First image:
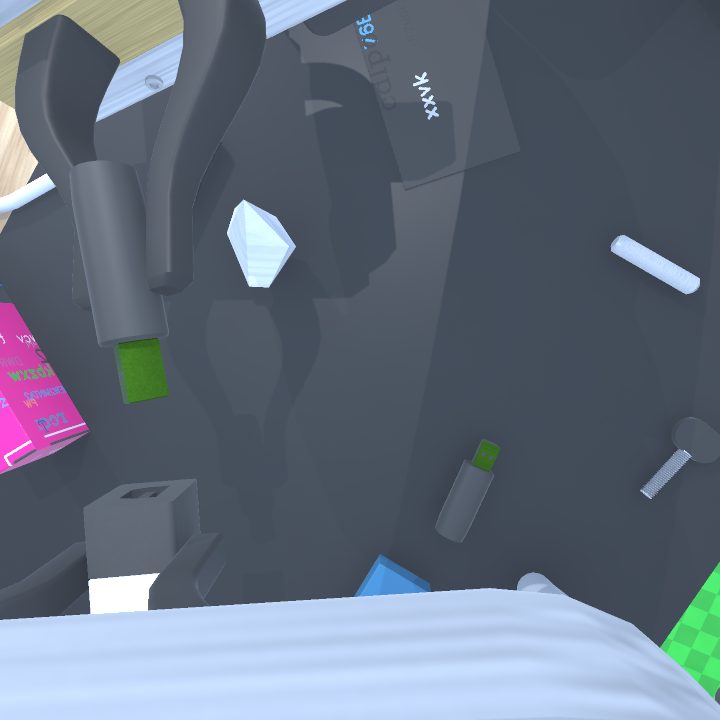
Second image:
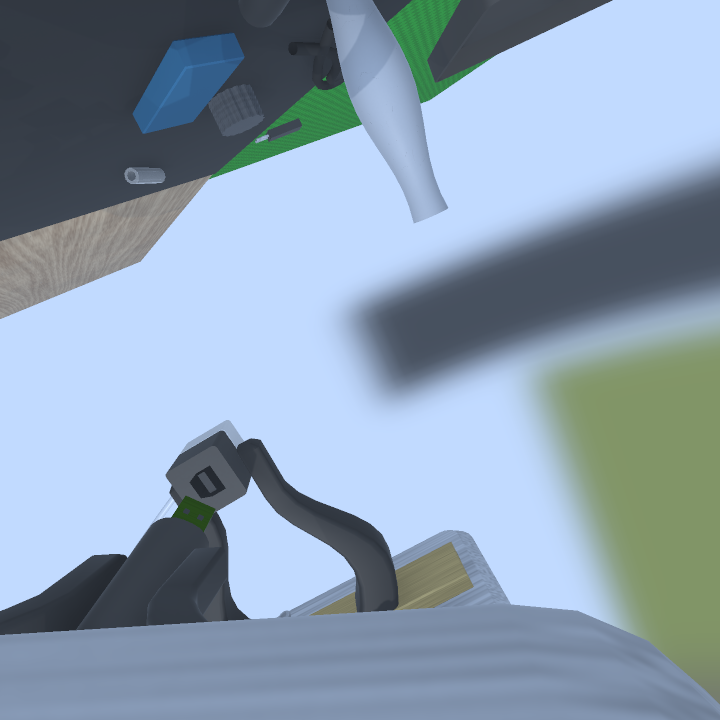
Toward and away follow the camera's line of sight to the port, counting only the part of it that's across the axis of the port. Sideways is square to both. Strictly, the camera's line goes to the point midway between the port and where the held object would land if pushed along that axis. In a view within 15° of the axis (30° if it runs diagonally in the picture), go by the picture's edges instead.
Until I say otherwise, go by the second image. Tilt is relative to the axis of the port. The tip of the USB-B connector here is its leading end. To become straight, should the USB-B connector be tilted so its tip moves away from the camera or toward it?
It should be tilted so its tip moves away from the camera.
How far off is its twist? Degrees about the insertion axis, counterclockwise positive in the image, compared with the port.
+33
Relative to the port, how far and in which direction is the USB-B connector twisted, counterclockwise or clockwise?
It's twisted 33° counterclockwise.
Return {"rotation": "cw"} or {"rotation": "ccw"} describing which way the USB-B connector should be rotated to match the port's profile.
{"rotation": "cw"}
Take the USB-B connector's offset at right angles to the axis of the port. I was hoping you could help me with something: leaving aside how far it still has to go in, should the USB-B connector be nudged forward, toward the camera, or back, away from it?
back
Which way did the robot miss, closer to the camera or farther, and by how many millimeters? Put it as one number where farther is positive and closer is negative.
-1.3 mm
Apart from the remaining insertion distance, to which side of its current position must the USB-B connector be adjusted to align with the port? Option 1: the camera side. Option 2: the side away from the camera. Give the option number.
2
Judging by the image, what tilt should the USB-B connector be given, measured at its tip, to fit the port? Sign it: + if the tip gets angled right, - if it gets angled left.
-3°
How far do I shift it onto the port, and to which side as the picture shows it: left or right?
0.7 mm to the left
